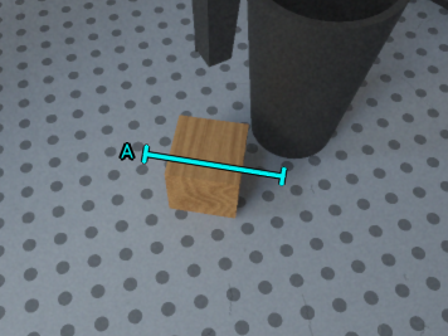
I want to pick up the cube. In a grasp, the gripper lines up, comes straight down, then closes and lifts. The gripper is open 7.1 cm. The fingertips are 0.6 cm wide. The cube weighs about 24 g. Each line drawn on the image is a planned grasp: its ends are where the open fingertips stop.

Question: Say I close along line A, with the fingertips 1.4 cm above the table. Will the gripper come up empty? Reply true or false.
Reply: false
